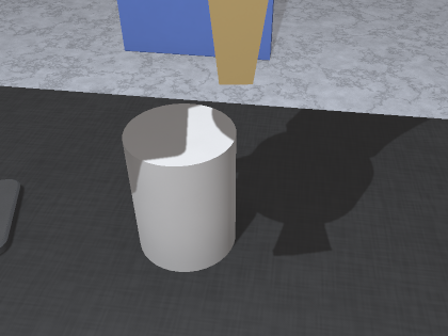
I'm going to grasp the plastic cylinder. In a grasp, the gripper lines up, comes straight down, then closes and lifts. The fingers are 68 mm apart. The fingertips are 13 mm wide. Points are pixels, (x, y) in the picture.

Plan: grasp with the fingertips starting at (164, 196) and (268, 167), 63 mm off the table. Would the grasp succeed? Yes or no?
No
